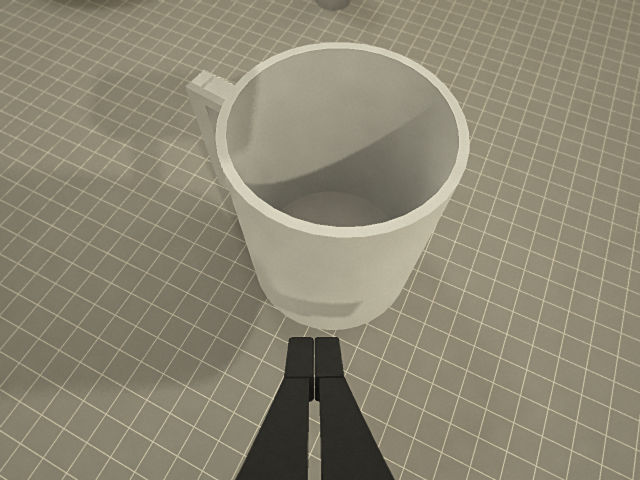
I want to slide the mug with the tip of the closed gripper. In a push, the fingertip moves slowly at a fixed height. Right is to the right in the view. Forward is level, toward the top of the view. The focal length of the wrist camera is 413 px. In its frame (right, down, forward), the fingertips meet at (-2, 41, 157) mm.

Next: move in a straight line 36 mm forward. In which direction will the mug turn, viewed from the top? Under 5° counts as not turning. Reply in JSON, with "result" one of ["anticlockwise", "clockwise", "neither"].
{"result": "neither"}
